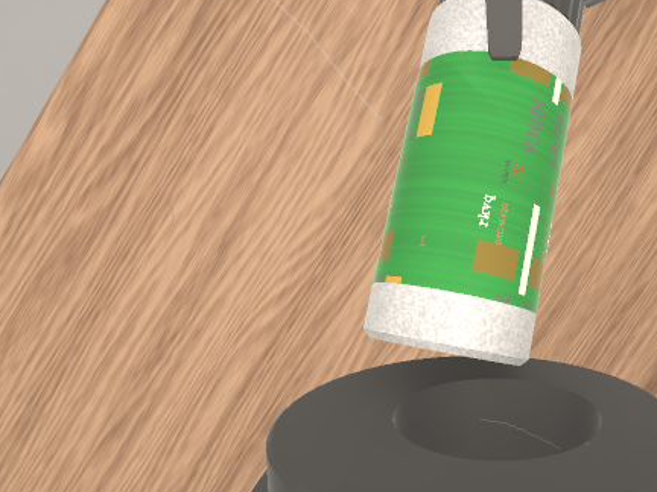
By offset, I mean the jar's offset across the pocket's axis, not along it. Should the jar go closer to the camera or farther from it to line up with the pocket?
Closer
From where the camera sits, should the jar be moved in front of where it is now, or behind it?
in front
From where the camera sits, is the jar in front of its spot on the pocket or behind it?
behind
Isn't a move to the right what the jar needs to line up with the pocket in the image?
Yes
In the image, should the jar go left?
No
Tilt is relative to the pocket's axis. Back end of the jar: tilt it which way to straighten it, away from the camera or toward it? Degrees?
Toward the camera, 15°
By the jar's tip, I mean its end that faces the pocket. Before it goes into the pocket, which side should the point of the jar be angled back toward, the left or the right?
It should be angled back toward the right.
